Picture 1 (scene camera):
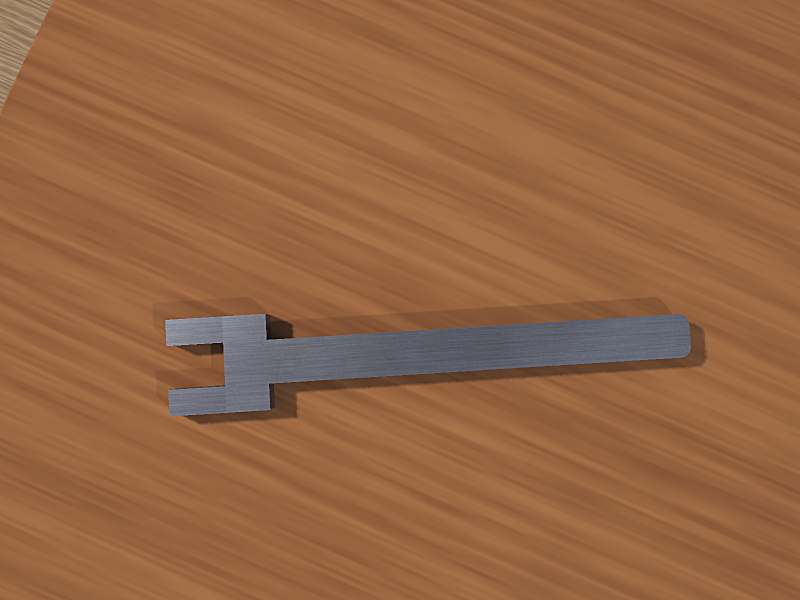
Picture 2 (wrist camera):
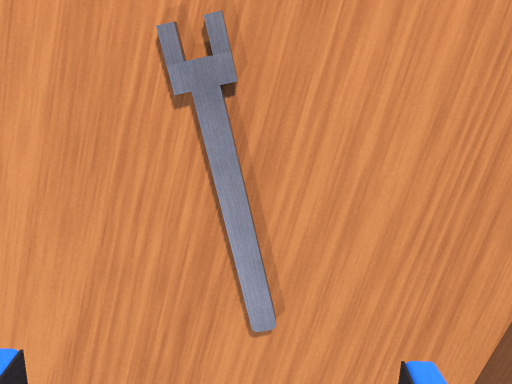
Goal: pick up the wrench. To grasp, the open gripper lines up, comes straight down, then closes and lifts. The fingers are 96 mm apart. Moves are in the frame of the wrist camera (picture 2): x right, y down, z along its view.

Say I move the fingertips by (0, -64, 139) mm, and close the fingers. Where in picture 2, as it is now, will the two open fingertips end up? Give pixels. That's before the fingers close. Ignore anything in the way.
(145, 162) and (323, 167)

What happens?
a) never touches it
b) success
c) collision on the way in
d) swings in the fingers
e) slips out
b

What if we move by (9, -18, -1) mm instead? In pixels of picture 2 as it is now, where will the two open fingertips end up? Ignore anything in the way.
(59, 307) and (432, 319)
